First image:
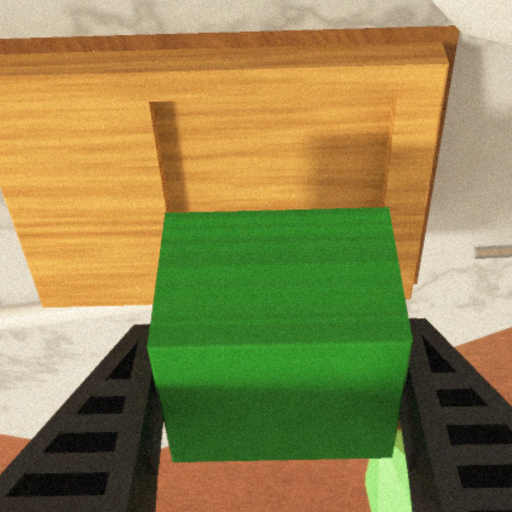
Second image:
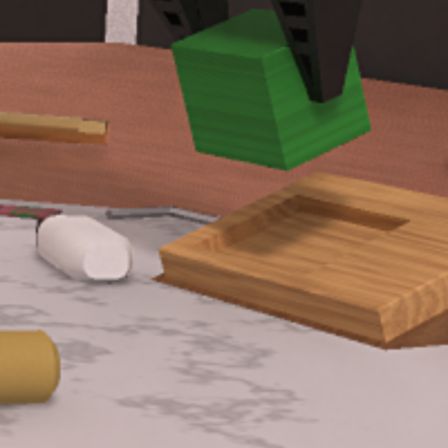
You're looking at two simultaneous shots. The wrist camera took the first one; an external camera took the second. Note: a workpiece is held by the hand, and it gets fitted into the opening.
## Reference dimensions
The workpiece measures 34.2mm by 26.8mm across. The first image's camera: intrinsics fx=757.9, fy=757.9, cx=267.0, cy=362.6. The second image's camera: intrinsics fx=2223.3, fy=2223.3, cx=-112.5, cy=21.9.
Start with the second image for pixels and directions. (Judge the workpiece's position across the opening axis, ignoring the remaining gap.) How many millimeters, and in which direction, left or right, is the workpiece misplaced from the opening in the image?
0.7 mm, right
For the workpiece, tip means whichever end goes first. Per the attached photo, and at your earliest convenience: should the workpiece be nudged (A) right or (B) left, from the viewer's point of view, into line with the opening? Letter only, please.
B
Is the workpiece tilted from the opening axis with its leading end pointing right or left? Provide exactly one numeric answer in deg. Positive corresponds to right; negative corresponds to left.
0
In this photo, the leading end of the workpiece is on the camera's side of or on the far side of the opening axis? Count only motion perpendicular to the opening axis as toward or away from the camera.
Far side
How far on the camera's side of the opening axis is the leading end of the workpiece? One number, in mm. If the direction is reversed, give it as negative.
-0.8
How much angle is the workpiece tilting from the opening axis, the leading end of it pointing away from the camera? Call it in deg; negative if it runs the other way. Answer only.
0
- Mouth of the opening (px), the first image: [274, 183]
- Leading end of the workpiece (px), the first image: [278, 273]
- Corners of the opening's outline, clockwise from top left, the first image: [148, 101], [397, 94], [379, 251], [173, 256]
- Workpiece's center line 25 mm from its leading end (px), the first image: [280, 390]
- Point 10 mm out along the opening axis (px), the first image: [275, 217]
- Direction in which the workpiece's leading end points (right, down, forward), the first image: [-0.01, -0.76, 0.65]
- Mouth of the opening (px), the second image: [300, 233]
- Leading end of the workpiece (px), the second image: [282, 142]
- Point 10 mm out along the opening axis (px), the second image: [291, 195]
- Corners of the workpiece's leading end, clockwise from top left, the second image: [196, 153], [278, 114], [371, 131], [287, 172]
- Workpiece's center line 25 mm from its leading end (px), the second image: [260, 45]
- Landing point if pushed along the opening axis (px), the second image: [302, 231]
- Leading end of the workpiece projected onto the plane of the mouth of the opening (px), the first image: [276, 188]
